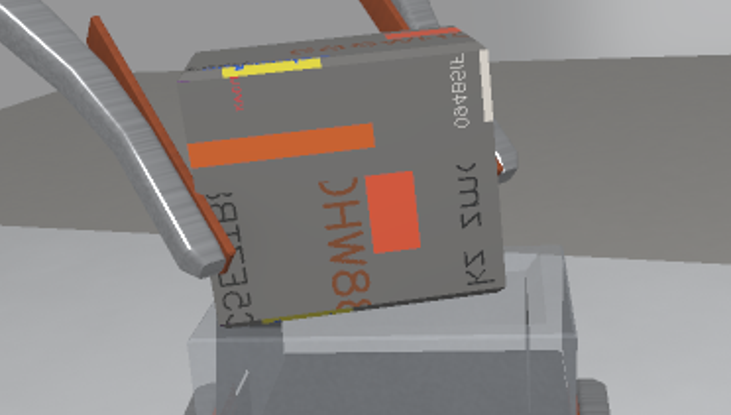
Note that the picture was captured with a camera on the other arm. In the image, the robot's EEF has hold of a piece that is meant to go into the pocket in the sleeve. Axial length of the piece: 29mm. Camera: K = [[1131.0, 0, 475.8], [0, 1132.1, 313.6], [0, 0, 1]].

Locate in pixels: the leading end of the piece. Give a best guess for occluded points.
(359, 285)
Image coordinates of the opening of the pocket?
(393, 287)
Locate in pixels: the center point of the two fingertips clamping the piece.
(372, 218)
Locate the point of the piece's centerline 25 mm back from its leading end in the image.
(334, 83)
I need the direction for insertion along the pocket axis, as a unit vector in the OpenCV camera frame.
[0.02, 0.93, 0.38]
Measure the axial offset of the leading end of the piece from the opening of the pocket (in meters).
0.002 m
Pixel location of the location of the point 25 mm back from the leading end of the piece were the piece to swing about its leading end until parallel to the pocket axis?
(346, 84)
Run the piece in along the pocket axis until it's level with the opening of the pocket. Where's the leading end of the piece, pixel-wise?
(360, 302)
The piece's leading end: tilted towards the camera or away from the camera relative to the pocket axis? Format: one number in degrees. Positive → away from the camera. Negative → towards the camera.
-2
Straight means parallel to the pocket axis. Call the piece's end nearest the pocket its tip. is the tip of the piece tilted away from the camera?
no
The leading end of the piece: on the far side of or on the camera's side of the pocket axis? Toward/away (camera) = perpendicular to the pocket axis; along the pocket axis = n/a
Camera's side
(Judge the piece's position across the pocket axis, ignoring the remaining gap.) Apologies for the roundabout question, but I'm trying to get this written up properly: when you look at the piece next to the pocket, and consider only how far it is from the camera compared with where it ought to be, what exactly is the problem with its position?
It's too close to the camera
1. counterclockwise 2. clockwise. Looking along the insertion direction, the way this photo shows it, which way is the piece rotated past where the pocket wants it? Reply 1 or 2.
1
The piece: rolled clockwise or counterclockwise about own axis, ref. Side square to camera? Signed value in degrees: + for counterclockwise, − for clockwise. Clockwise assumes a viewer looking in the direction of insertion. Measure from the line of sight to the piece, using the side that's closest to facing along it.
2
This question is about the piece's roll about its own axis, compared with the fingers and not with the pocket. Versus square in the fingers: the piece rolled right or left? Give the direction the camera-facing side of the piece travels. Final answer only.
Left
